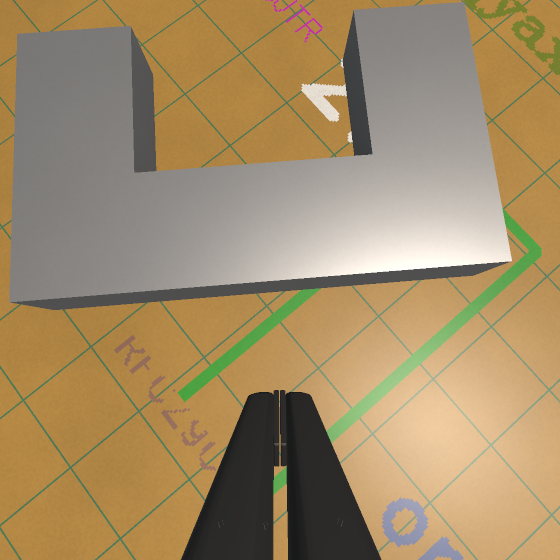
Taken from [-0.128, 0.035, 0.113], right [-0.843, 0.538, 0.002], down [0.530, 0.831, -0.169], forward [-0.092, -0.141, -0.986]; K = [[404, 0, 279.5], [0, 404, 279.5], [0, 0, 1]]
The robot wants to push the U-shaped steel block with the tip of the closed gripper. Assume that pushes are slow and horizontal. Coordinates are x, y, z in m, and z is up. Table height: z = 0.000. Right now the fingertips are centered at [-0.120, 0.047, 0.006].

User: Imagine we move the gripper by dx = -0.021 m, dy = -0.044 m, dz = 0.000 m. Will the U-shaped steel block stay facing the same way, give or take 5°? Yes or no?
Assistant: Yes

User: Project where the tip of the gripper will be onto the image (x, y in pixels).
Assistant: [258, 218]

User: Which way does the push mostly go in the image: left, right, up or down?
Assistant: up

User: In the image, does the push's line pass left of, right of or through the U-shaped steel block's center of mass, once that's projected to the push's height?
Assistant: Through it
